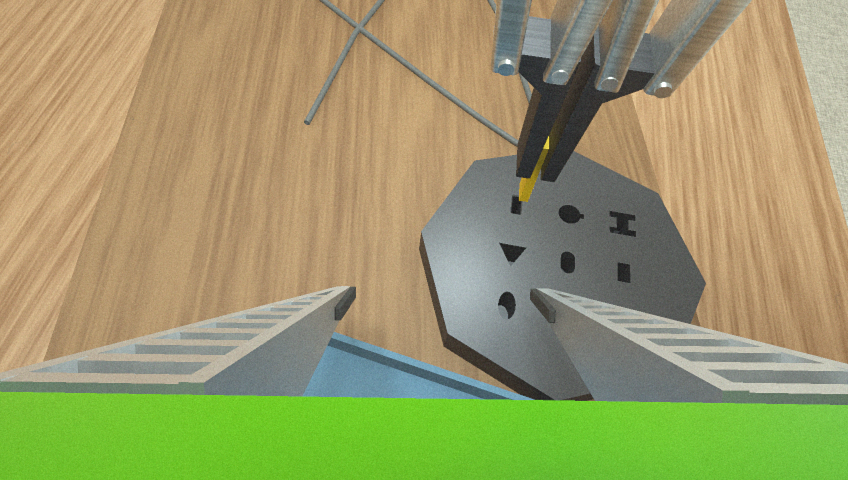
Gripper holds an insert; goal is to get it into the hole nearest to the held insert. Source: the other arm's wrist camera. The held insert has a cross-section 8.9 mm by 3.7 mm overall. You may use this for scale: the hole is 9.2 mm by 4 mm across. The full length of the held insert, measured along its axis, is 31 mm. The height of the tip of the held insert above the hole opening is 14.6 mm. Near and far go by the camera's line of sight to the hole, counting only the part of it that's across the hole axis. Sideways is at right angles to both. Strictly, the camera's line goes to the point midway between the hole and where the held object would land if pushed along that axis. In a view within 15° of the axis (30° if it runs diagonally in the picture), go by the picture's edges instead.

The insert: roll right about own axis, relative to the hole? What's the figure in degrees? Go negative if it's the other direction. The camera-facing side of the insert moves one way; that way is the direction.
3

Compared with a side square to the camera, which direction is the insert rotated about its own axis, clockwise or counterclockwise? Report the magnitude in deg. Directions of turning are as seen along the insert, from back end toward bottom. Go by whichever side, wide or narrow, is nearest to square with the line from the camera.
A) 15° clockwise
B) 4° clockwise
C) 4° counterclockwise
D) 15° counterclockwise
D

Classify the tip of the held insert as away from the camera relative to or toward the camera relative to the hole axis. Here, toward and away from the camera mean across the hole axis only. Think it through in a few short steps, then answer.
Bottom at x=523, y=192, hole at x=516, y=204
Gap along the axis ≈ 14.6 mm
Pushed straight in, it lands at x=515, y=212
Its miss has a component of 7.3 px toward the camera
Scale that way ≈ 1.88 px/mm
Offset = 7.3 / 1.88 = 3.9 mm
Final answer: Toward

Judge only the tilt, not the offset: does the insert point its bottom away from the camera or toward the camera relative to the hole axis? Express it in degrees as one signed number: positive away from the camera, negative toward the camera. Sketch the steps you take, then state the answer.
If it were straight, the insert would be seen about 38° from end-on
It's seen about 40° from end-on
Its back end leans 40 - 38 = 2° away from the camera, so its bottom points toward the camera
Final answer: -2
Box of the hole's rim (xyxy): [511, 195, 521, 214]
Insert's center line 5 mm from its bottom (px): x=526, y=185
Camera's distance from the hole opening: 23.4 cm
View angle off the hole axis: 36°
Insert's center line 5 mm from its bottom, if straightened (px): x=526, y=185
